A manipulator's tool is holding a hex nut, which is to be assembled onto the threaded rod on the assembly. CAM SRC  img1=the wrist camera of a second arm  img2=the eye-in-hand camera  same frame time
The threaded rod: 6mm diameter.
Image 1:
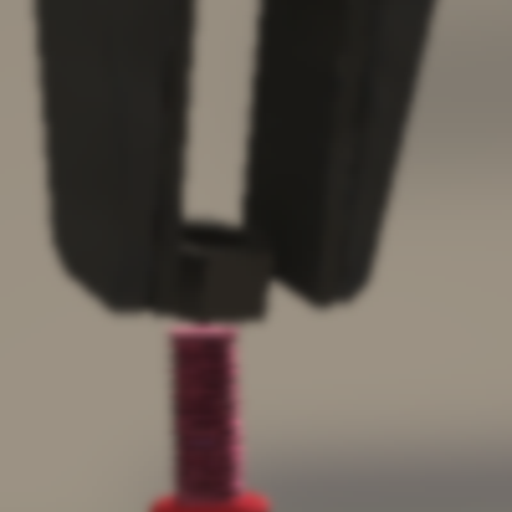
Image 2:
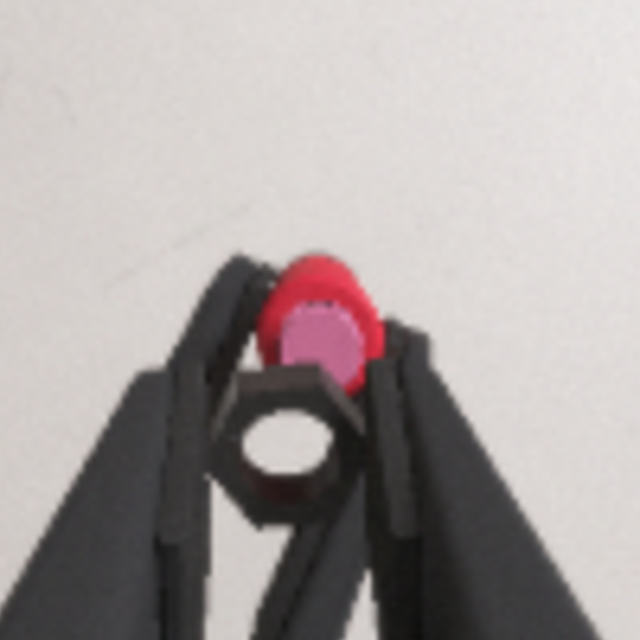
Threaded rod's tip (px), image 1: (202, 329)
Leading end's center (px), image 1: (200, 305)
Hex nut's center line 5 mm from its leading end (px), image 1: (207, 237)
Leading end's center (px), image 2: (286, 430)
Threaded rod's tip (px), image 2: (320, 350)
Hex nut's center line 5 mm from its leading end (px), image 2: (288, 458)
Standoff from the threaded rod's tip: 2.3 mm
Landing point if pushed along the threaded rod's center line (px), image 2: (286, 426)
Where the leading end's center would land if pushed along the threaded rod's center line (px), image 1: (201, 336)
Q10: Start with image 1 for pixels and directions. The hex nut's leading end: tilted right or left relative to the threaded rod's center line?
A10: Left
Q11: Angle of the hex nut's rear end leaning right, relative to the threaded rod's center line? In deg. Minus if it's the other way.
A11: 8
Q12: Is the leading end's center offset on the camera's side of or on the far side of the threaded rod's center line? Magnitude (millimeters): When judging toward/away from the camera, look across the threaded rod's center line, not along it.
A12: Camera's side, 5.7 mm
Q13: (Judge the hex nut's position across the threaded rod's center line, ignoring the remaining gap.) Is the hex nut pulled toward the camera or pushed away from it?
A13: pulled
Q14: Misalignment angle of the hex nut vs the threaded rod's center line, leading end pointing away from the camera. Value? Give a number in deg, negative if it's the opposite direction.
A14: 13
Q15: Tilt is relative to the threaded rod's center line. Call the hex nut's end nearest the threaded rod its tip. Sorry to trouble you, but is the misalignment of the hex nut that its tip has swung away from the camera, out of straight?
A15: Yes
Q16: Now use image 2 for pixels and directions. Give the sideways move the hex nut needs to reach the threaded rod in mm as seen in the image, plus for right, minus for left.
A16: +2.3 mm
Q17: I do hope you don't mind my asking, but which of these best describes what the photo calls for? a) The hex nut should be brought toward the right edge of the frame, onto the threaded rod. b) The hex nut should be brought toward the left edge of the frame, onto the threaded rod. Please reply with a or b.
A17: a
